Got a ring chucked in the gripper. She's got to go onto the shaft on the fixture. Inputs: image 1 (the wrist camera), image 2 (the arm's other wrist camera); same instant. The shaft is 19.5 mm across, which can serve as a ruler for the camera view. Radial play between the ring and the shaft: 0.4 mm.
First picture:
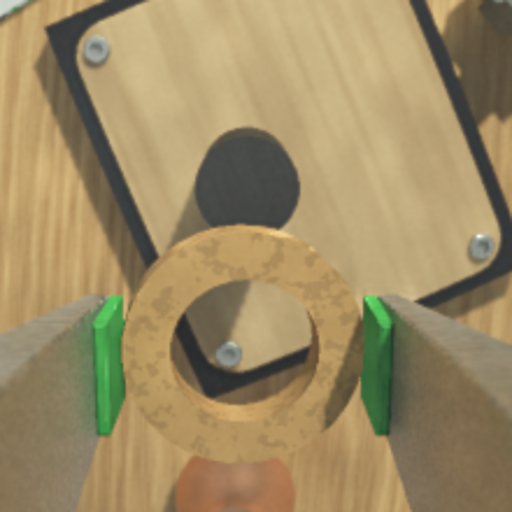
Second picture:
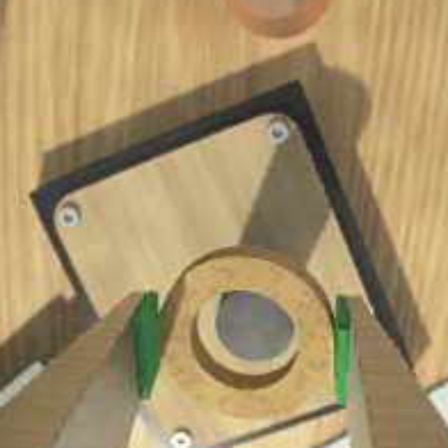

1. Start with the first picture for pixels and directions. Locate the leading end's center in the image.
(240, 338)
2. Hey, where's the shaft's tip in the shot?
(247, 188)
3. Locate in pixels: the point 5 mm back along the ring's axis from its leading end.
(244, 349)
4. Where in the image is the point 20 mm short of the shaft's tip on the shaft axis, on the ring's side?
(247, 204)
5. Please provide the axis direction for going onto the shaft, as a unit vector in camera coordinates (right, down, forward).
[0.00, -0.03, 1.00]
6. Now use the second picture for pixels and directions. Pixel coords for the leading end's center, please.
(249, 327)
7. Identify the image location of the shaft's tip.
(255, 325)
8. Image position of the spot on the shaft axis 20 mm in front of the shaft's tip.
(250, 361)
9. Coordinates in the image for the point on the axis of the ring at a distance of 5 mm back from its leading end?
(245, 338)
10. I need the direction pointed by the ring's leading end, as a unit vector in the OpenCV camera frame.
[0.03, -0.28, 0.96]
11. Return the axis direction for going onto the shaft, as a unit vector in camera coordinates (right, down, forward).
[-0.07, -0.27, 0.96]
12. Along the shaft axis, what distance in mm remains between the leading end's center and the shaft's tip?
39.3 mm
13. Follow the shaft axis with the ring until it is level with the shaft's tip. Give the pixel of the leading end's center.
(259, 260)
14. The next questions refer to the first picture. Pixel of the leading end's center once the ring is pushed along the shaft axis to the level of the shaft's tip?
(241, 276)
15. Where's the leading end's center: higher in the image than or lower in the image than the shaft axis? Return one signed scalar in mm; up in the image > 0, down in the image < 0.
-16.6
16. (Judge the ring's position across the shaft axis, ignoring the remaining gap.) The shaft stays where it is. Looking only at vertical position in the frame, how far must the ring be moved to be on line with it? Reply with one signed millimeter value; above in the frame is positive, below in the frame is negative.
+16.6 mm
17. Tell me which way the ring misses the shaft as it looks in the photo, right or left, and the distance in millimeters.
Left, 1.1 millimeters
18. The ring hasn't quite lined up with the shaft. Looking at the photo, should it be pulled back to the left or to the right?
It should be pulled back to the right.
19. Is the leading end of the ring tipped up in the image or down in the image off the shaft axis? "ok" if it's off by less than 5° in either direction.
ok
